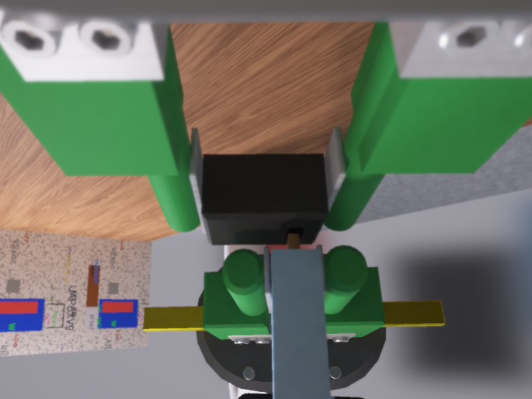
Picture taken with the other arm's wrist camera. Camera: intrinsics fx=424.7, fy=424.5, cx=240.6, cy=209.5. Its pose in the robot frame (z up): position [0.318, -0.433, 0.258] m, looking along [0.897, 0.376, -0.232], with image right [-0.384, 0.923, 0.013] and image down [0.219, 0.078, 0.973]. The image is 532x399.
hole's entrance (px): [294, 234]
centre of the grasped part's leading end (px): [292, 239]
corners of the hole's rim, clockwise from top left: [288, 227], [305, 227], [300, 240], [284, 240]
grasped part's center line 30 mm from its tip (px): [298, 369]

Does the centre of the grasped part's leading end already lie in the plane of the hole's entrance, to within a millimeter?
yes
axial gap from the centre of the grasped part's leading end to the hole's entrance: 0.8 mm
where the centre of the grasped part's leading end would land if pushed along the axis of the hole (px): [292, 236]
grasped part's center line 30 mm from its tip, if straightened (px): [299, 370]

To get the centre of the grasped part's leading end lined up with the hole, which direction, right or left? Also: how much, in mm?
right, 0.5 mm

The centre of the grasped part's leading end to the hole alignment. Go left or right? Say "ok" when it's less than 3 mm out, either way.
ok

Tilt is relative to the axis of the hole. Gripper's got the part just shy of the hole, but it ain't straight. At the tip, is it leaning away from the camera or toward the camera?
Away

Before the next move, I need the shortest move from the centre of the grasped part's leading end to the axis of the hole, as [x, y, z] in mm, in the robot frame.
[-1.7, -0.4, -0.3]

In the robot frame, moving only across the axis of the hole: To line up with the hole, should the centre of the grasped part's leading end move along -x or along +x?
-x

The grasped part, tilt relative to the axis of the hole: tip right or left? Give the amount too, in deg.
right, 1 degree

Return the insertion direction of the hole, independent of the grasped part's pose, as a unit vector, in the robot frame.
[0.14, 0.07, -0.99]
